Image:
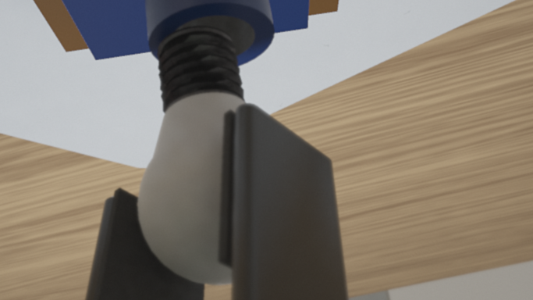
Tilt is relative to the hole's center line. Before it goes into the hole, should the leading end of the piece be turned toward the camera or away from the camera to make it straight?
toward
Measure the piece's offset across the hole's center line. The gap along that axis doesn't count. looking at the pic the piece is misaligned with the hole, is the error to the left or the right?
to the left
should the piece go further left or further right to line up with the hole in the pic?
further right
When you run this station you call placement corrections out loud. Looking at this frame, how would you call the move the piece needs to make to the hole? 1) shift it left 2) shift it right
2
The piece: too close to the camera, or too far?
Too far
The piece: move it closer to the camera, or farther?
Closer
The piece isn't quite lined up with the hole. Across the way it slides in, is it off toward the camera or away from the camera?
away
